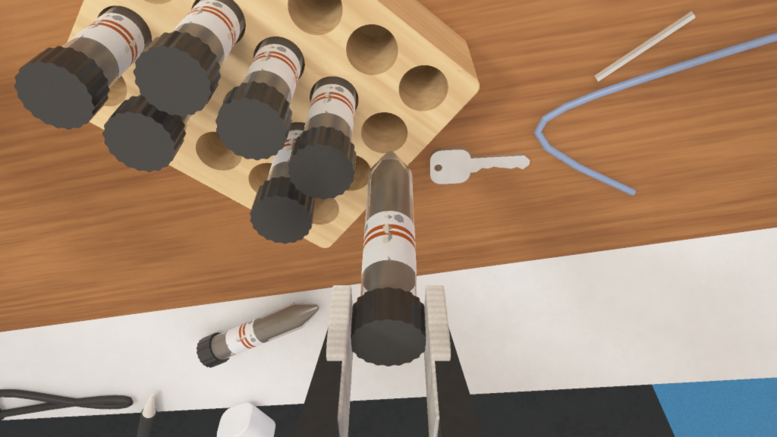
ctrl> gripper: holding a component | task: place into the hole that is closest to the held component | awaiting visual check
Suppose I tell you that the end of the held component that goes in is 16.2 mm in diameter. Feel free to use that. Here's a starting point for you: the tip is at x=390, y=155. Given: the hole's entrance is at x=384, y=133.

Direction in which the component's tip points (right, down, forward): [0.01, -0.65, 0.76]
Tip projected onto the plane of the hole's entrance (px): x=390, y=145
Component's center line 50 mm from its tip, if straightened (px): x=391, y=241
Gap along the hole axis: 8 mm
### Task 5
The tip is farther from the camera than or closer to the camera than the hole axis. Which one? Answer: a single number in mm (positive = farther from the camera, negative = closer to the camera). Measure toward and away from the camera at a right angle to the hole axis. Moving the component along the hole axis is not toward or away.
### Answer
5
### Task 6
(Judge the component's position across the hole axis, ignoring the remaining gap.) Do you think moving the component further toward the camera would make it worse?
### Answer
No
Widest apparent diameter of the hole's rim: 47 px
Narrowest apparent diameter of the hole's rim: 41 px
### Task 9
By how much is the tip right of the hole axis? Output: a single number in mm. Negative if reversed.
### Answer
2
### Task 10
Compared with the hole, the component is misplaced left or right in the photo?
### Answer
Right
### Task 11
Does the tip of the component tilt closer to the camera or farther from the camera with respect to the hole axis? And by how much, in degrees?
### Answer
Closer, 1 degree
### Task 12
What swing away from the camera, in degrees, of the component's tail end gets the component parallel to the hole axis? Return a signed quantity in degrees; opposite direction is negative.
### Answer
-1
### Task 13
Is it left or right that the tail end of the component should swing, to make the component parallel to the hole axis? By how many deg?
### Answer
Right, 1 degree
